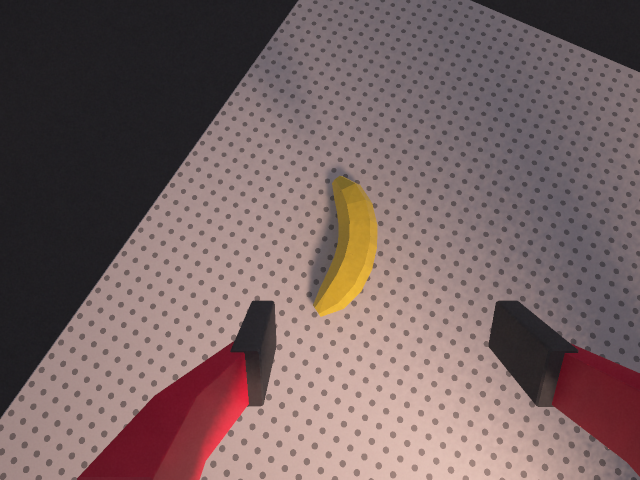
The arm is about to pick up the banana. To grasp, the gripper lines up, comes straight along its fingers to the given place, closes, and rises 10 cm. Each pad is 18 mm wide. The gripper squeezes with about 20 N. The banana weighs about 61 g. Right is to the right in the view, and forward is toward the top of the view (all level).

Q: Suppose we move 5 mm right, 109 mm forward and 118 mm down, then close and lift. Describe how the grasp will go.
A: A finger catches its edge, and pushes it aside.
